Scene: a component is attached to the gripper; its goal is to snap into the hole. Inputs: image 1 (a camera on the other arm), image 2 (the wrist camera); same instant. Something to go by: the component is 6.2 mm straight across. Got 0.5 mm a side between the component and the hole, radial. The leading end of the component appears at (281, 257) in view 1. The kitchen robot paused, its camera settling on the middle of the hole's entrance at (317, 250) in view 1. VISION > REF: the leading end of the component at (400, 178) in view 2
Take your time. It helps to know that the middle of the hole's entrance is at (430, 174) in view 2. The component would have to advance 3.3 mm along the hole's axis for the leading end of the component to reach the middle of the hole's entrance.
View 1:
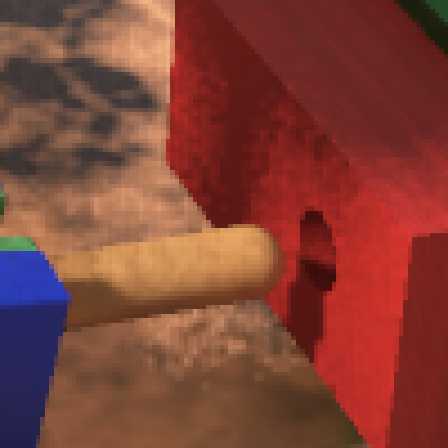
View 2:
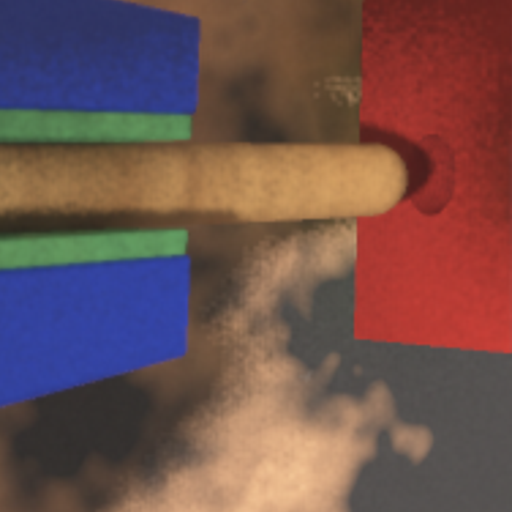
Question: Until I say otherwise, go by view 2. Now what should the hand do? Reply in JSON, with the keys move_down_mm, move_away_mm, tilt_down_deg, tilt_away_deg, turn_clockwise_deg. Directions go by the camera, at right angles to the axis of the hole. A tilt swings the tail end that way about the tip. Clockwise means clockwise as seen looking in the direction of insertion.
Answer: {"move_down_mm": -0.3, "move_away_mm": 0.2, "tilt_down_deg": 0, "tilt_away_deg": 0, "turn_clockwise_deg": 0}
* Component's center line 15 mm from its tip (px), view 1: (109, 284)
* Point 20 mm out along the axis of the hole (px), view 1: (88, 287)
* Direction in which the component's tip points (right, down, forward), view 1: [0.98, -0.14, 0.14]
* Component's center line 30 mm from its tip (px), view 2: (28, 187)
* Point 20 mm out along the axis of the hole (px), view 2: (215, 179)
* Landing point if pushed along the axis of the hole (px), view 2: (432, 178)
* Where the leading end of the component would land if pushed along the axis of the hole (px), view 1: (319, 251)
